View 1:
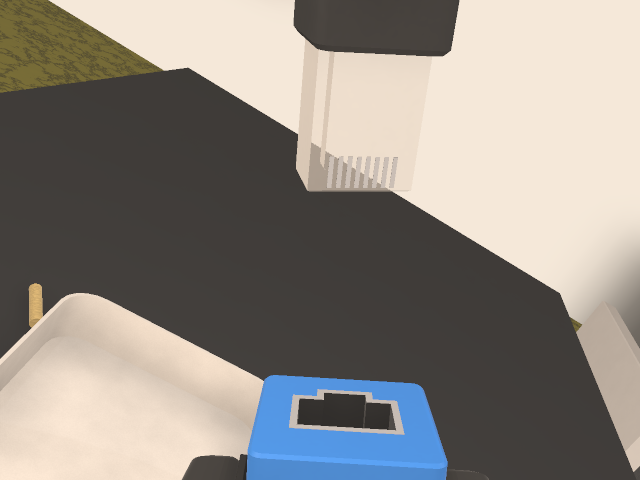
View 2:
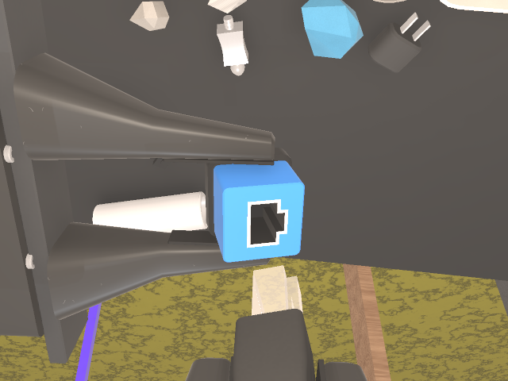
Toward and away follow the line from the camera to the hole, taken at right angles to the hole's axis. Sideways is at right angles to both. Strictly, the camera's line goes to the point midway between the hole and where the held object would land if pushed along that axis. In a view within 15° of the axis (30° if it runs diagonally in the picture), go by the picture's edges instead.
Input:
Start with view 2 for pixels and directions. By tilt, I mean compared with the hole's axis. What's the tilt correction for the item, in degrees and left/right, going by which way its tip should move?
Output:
13.8° left
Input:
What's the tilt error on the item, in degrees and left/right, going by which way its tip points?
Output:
13.8° right
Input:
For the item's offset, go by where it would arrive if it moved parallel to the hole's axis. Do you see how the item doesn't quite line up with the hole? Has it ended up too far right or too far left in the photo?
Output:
It's ended up too far left.
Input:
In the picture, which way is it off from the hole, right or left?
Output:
left
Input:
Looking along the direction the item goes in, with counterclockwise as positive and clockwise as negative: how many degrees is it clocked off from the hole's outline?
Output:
14.3°
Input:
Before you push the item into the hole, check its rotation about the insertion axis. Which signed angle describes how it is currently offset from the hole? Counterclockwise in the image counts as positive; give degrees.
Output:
+14.3°
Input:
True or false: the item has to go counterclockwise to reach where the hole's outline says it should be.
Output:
False.
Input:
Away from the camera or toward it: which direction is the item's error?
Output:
Toward the camera.
